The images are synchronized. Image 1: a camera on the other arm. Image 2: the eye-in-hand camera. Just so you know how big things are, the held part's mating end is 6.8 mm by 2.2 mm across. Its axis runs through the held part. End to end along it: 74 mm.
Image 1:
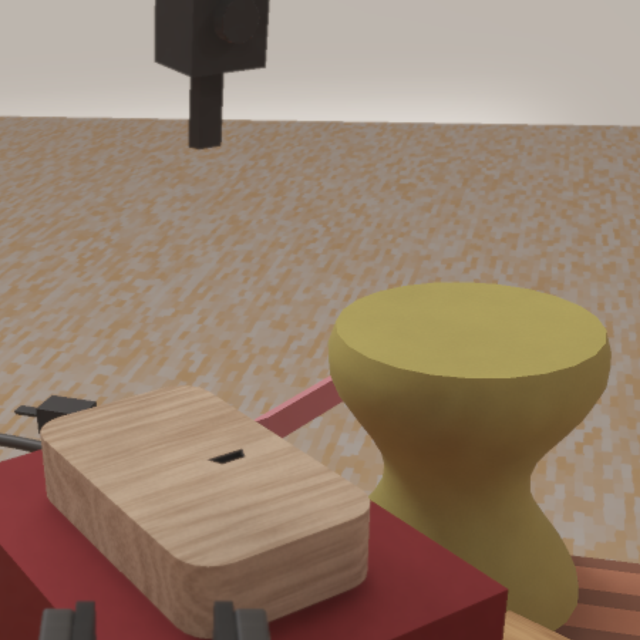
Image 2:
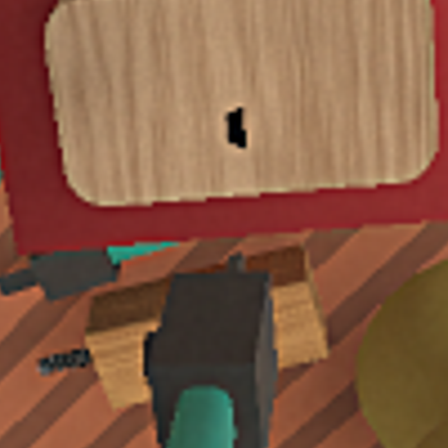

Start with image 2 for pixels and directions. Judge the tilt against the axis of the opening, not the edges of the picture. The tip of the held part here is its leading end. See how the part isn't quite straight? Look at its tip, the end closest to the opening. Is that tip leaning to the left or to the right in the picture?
Right
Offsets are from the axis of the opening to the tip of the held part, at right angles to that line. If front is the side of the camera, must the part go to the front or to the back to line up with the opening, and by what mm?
To the back, 3 mm.
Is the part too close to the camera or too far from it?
Too close
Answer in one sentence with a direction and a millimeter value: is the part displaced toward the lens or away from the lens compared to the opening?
It is displaced 3 mm toward the lens.
